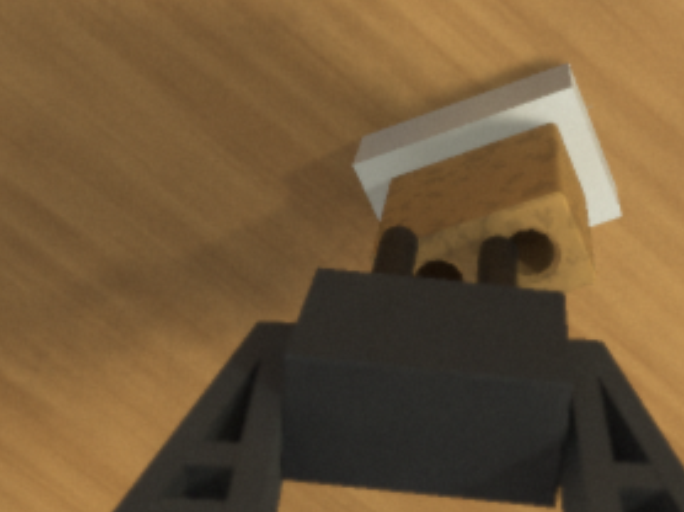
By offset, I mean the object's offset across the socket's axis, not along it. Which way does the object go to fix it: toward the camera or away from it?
Away from the camera, 3 mm.
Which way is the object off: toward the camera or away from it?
Toward the camera, 3 mm.
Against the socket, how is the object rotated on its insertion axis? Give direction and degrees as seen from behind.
Clockwise 26°
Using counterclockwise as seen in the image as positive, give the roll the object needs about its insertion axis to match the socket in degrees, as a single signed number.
26
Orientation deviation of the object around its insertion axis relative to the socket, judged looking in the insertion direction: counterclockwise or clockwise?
clockwise
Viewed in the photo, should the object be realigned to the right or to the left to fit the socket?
Right
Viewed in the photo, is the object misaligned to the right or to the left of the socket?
Left
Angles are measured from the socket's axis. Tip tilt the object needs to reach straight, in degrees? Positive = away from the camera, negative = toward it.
-2°
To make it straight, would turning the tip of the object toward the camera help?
Yes
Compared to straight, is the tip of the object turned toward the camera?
No
